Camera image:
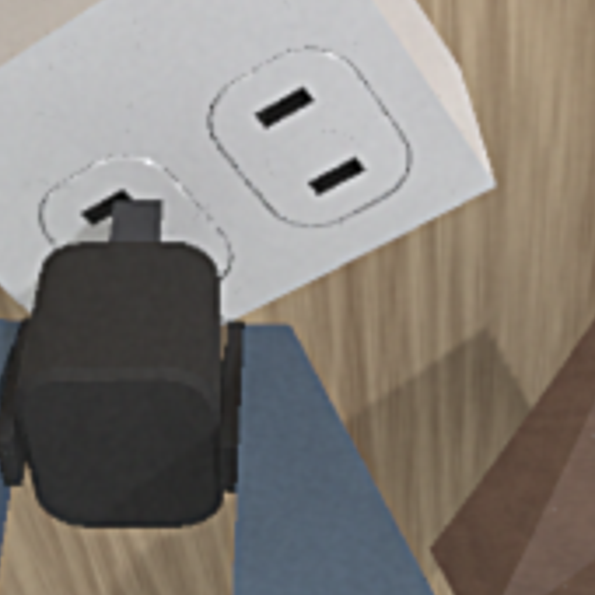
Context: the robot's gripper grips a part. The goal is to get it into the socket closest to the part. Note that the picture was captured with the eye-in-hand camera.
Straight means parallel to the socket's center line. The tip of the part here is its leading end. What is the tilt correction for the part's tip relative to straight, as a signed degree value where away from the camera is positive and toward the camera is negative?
-1.7°
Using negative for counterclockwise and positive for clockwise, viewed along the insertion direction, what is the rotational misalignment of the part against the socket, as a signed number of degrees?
+33.3°
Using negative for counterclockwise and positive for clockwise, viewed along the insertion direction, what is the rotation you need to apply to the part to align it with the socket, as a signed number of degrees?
-33.3°
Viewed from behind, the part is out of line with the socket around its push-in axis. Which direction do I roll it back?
Counterclockwise
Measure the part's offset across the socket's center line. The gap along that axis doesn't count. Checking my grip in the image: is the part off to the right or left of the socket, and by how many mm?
Right, 1 mm
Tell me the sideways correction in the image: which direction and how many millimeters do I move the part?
Left, 1 mm
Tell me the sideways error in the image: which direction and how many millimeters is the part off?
Right, 1 mm
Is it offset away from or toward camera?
Toward
